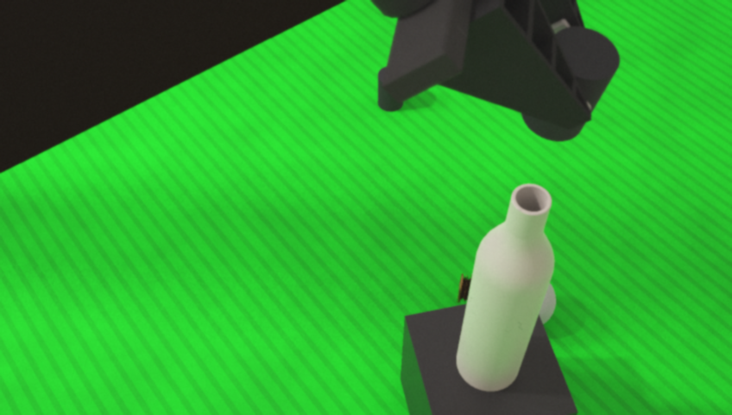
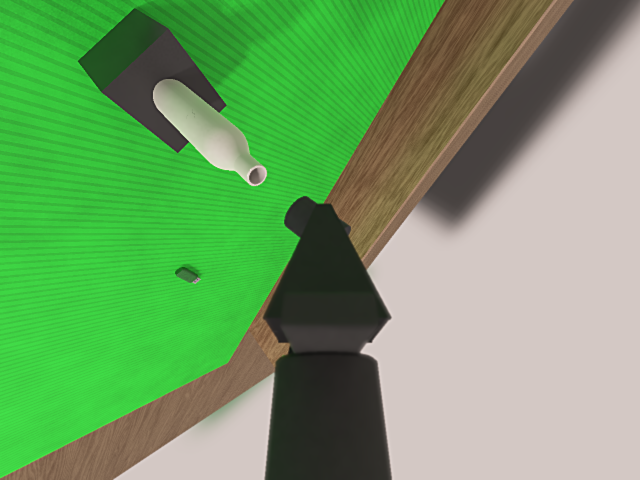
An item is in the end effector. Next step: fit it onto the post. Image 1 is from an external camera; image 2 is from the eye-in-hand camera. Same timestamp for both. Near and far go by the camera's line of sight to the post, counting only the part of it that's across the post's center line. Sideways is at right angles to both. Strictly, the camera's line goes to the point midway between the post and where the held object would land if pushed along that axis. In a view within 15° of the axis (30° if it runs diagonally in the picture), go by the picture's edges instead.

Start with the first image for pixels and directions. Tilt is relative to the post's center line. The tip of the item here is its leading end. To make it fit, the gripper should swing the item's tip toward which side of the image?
Right
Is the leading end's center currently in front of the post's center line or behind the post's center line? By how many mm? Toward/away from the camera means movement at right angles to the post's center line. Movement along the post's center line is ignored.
Behind, 1 mm
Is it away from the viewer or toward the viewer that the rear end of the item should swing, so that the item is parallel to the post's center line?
Away
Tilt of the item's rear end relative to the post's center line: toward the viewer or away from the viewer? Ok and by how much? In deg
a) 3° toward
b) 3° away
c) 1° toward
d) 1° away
a
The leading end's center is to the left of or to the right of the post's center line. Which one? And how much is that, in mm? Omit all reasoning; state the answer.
Left, 1 mm
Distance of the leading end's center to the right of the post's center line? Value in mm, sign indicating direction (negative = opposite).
-1
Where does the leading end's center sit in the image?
(551, 116)
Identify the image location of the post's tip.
(531, 198)
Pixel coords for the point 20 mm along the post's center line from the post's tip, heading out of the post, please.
(543, 156)
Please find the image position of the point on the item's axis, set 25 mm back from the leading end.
(584, 53)
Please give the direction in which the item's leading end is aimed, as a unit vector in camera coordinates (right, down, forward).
[-0.12, 0.52, 0.84]
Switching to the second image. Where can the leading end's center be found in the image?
(296, 211)
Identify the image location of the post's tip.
(257, 176)
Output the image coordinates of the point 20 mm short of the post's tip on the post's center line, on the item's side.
(278, 195)
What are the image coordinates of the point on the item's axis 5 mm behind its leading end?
(304, 217)
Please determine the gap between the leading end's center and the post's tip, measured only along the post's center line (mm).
35 mm
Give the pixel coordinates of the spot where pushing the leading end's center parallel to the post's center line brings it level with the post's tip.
(256, 174)
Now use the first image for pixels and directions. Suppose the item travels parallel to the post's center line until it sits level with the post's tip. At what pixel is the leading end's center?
(530, 195)
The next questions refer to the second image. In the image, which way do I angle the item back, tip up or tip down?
Tip up
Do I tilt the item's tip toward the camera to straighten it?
No.
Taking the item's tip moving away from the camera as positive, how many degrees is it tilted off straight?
-7°
